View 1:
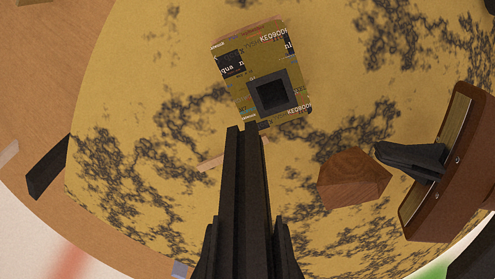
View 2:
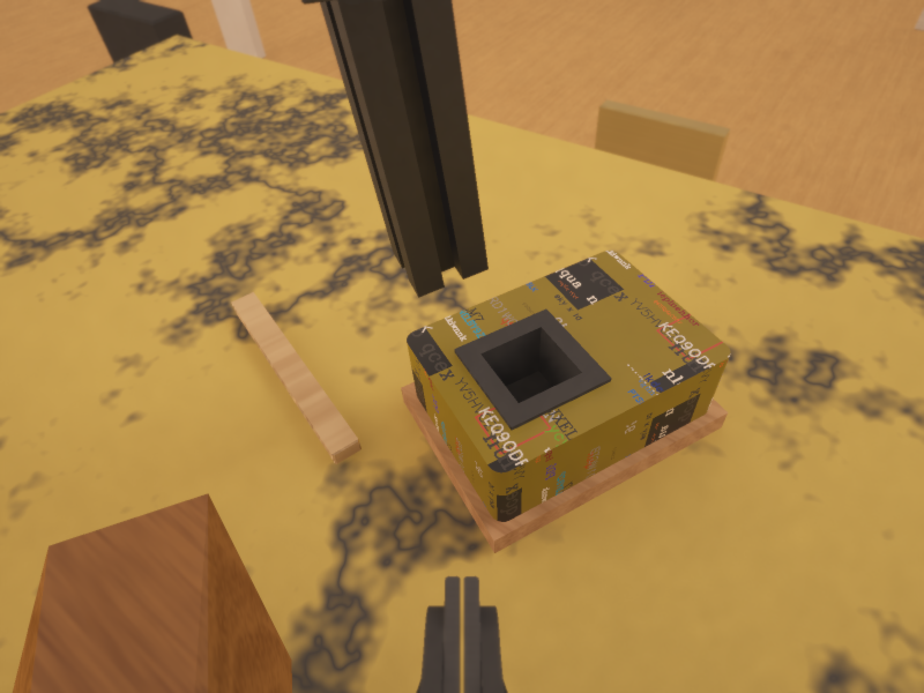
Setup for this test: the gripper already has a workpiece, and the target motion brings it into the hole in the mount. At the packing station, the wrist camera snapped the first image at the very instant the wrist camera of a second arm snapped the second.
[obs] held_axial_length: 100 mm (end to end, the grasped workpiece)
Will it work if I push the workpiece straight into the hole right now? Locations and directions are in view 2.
No. Tilt the workpiece's rear end 4.2° right and 3.0° away from the camera, pivoting on its tip. Turn it 5.0° counterclockwise, as seen from its rear end. Move the workpiece 23.6 mm right and 17.5 mm towards the camera. Then push it straight in.

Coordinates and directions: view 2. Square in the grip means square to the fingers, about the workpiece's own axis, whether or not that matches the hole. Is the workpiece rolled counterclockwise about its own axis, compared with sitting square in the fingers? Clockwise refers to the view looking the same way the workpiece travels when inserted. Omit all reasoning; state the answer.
yes

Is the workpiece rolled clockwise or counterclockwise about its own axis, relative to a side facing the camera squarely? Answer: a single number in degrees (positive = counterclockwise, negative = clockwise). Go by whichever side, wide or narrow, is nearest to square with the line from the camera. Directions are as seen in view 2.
13.8
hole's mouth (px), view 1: (272, 94)
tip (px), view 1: (245, 135)
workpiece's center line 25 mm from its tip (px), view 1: (245, 159)
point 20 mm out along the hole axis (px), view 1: (275, 104)
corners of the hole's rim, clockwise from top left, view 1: (255, 87), (281, 78), (289, 102), (264, 110)
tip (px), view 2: (439, 260)
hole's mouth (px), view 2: (530, 363)
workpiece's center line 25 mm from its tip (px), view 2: (422, 183)
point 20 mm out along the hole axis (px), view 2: (532, 311)
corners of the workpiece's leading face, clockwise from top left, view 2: (393, 252), (458, 227), (488, 269), (418, 297)
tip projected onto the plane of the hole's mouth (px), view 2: (446, 322)
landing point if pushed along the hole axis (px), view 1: (246, 120)
